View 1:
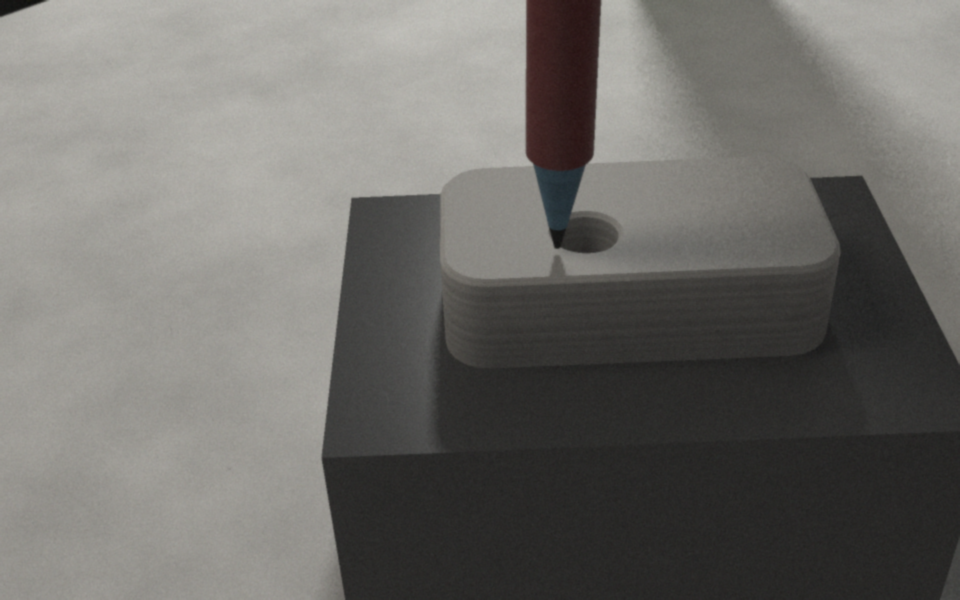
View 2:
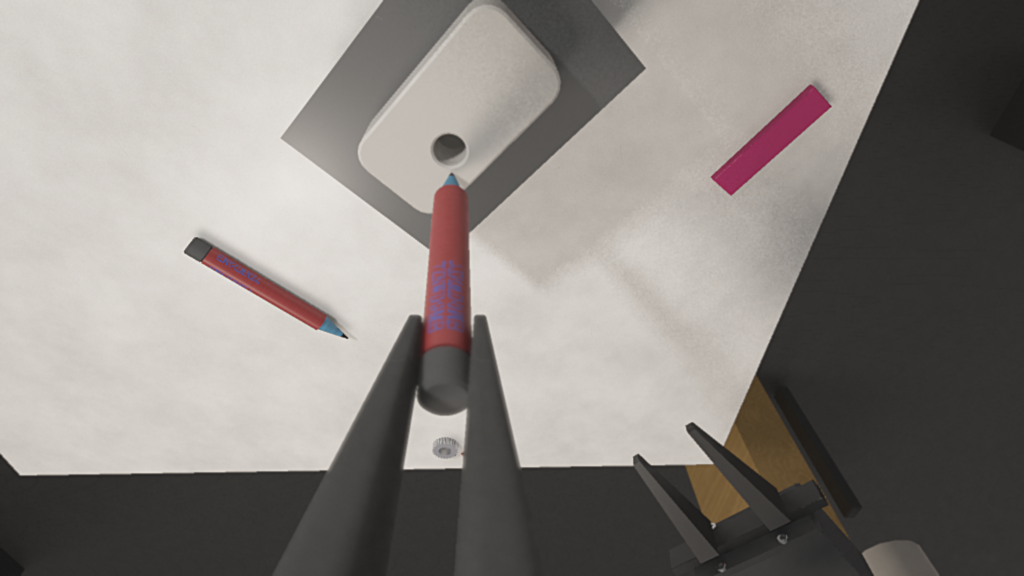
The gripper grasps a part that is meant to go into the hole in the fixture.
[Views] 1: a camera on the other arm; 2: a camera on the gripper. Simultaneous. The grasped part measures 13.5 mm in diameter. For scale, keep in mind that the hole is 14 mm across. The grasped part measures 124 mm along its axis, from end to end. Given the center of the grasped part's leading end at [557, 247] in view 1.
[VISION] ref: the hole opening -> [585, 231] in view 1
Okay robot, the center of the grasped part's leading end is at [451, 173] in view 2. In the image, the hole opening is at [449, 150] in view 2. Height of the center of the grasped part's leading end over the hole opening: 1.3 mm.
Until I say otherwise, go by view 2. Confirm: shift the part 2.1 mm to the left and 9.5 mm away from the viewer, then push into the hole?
No. That move goes the wrong way. Swing the part's tail end 2° to the left, pivoting on its leading end. Shift the part 2.1 mm to the left and 9.5 mm toward the viewer. Then guide it straight in.
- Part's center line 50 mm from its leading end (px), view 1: [562, 29]
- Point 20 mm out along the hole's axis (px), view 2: [446, 171]
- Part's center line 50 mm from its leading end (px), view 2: [450, 235]
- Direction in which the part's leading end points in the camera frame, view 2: [-0.07, -0.61, 0.79]
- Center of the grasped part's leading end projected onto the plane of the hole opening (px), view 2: [451, 172]
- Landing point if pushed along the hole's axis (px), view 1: [557, 252]

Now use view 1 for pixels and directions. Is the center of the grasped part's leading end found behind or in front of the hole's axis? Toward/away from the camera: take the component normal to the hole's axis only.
In front

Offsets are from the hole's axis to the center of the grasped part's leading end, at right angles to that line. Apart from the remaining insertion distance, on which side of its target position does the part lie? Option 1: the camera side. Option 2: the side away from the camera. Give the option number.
1
